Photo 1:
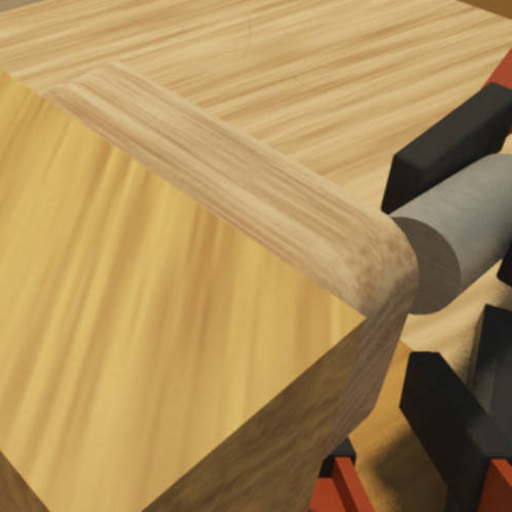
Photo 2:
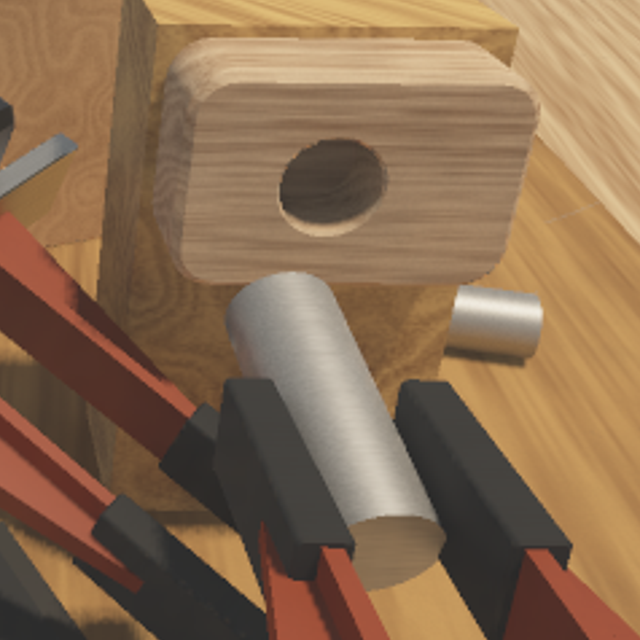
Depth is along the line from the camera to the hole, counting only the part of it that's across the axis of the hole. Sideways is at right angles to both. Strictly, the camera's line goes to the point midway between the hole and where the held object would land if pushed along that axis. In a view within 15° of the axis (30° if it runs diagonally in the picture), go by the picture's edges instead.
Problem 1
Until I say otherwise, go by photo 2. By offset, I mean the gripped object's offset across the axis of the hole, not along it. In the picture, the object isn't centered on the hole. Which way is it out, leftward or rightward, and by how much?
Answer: Leftward, 18 mm

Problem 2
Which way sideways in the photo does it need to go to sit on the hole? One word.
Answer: right

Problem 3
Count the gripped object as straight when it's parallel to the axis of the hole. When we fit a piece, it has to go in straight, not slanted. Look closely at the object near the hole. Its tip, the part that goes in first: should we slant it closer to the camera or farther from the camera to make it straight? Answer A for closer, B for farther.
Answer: B

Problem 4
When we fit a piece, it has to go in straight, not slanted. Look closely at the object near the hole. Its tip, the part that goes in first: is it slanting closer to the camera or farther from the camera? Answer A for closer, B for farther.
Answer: A
